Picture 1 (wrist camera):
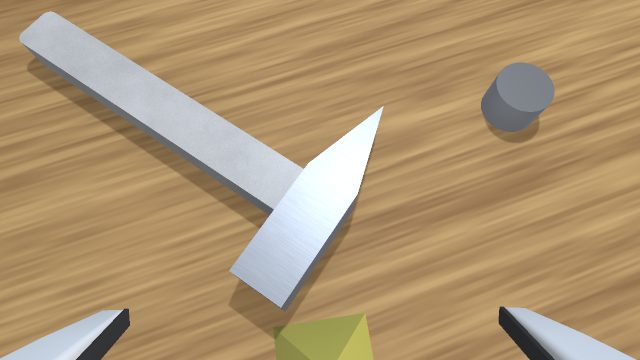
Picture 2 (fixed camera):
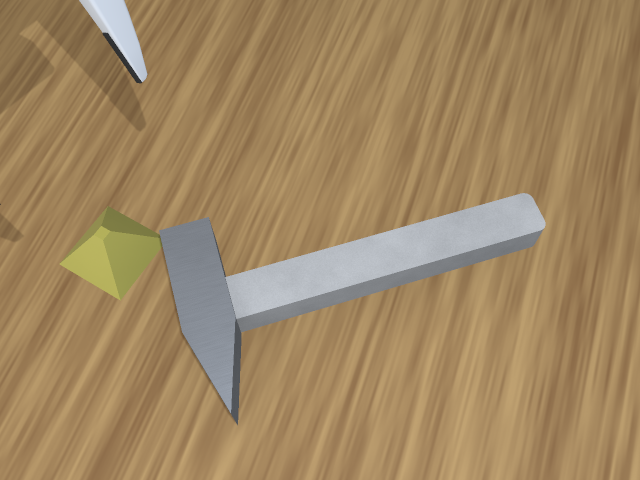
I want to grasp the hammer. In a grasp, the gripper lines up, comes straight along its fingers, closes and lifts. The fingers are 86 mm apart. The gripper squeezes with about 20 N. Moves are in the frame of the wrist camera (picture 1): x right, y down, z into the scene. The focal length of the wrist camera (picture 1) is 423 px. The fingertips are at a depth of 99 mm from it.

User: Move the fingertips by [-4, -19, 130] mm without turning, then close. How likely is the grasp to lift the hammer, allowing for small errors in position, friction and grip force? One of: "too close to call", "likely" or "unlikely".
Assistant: too close to call

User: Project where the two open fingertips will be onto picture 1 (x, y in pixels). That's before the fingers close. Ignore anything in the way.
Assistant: [230, 204] and [389, 203]

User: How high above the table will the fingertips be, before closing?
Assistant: 19 mm
